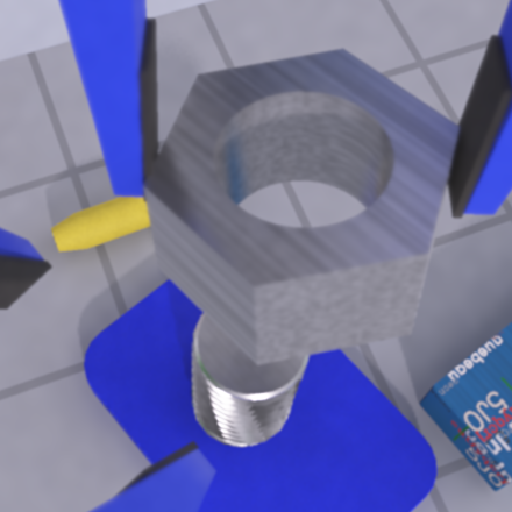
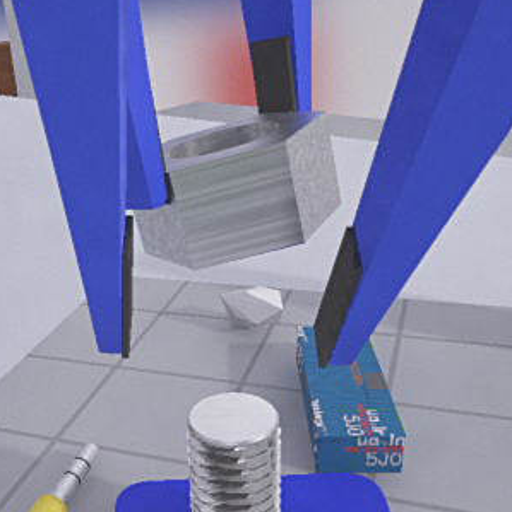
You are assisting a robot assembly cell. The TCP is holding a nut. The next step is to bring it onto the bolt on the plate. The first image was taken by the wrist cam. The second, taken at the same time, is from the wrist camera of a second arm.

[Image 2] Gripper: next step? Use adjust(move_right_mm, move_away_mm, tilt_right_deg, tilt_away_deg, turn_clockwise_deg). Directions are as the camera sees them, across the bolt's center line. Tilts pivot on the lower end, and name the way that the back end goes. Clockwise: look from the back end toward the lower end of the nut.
adjust(-3.0, -3.3, 11, -2, 0)
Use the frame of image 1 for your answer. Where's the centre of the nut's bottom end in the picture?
(300, 242)
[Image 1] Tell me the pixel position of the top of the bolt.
(252, 341)
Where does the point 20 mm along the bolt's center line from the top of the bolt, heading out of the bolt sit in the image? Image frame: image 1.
(259, 304)
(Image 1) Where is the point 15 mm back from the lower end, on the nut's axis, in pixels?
(302, 180)
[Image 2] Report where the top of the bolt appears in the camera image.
(232, 415)
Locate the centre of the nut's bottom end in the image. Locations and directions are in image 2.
(241, 230)
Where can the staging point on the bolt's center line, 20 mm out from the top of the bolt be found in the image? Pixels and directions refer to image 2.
(230, 345)
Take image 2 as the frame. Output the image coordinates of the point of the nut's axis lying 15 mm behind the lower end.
(226, 164)
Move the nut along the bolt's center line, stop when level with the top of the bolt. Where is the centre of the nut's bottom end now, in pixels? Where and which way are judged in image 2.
(244, 408)
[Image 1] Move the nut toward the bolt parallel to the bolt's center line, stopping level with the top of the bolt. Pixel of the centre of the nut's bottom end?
(274, 343)
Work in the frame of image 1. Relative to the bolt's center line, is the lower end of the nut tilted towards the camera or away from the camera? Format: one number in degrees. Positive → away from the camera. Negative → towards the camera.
-9
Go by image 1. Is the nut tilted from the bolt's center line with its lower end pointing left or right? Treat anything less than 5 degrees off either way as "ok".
right
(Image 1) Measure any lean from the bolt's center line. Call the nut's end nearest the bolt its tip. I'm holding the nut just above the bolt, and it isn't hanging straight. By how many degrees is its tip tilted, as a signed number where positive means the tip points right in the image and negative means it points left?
7°
